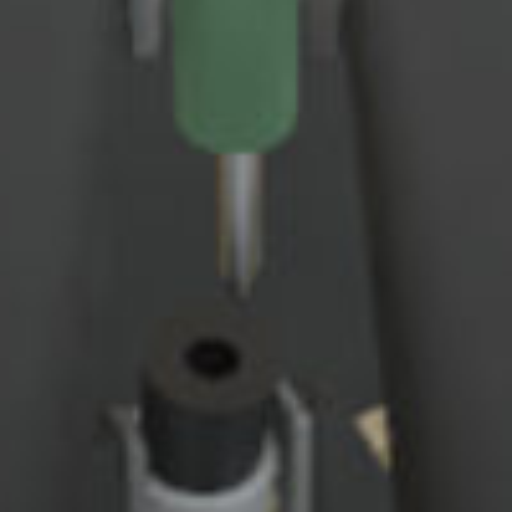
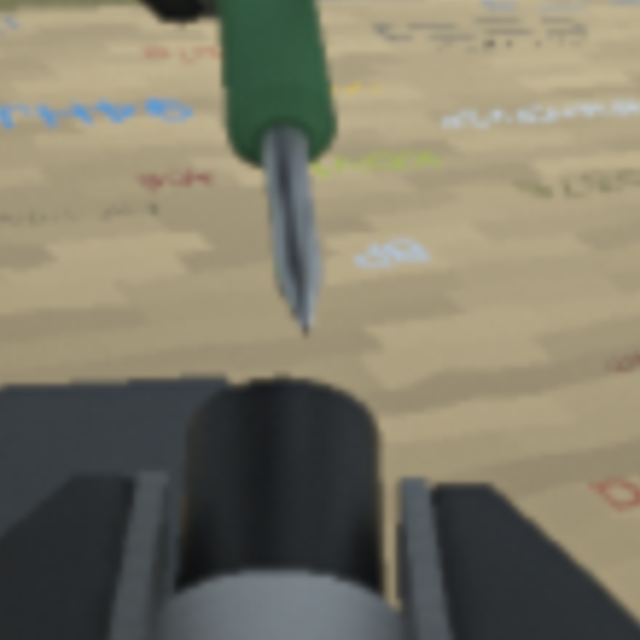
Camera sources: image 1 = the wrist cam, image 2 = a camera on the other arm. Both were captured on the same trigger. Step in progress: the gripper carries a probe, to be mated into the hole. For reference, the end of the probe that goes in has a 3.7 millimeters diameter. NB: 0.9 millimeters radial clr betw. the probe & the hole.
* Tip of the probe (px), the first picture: (237, 297)
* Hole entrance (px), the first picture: (212, 358)
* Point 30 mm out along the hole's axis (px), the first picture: (240, 154)
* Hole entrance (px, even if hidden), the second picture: (283, 441)
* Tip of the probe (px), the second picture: (305, 330)
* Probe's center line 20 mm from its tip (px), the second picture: (285, 161)
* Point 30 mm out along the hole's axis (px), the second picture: (289, 161)
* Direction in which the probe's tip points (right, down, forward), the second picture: [0.08, 0.53, -0.84]
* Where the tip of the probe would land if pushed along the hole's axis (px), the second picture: (304, 438)
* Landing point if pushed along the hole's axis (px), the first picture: (228, 359)
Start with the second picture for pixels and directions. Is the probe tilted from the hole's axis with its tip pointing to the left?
No
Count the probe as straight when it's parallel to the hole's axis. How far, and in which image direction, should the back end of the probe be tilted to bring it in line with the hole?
5° to the right
